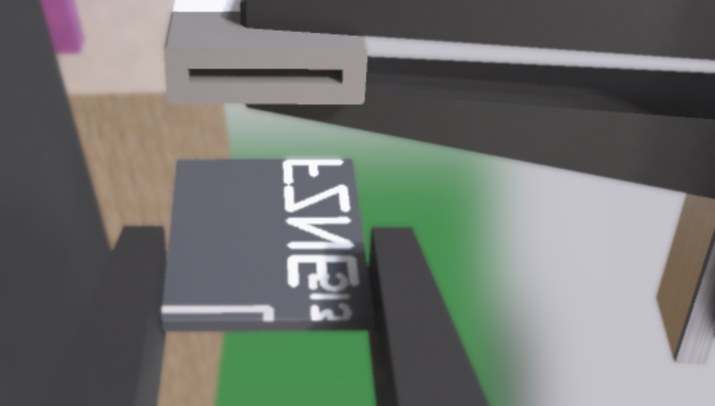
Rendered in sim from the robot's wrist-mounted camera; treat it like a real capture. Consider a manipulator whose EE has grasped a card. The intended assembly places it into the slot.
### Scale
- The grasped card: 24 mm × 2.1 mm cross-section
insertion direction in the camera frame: [0.01, -0.59, 0.81]

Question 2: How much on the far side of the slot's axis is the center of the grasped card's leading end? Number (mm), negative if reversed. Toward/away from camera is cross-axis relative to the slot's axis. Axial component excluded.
0.0

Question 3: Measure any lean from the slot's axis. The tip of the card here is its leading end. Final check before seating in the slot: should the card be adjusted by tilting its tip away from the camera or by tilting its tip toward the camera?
It should be adjusted by tilting its tip 3.1° away from the camera.
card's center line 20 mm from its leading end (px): [266, 257]
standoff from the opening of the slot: 26.5 mm
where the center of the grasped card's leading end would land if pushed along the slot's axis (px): [265, 76]
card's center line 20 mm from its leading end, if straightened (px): [263, 250]
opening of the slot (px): [265, 76]

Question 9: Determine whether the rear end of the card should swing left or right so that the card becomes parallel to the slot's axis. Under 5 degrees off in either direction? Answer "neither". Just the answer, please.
neither

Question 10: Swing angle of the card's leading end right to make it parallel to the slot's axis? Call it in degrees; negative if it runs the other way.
1.1
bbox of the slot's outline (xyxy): [187, 68, 343, 83]
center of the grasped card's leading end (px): [264, 164]

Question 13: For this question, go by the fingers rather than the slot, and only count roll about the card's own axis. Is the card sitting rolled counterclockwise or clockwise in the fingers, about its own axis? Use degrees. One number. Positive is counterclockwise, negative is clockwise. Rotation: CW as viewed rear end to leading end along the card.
0.0
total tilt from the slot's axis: 3.3 degrees
